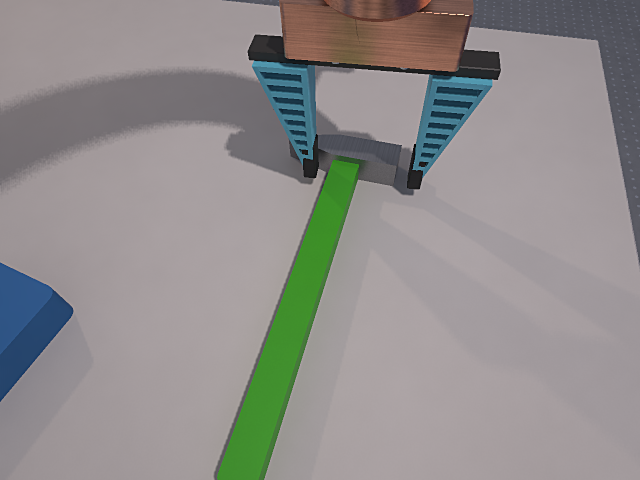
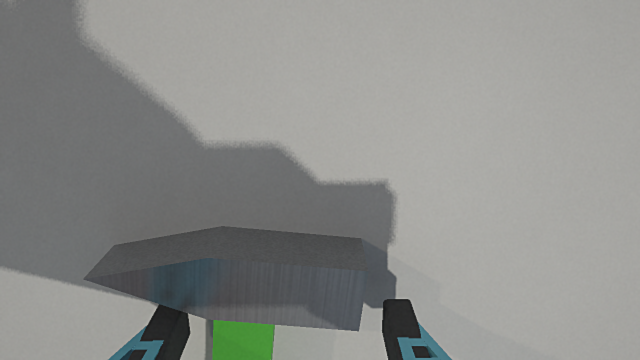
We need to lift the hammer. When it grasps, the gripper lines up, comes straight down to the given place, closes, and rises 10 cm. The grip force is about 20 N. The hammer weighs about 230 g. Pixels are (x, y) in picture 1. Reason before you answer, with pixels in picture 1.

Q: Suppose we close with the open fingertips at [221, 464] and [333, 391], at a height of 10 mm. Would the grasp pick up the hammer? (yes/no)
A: Way in: a finger hits the hammer at [220, 468].
Answer: no
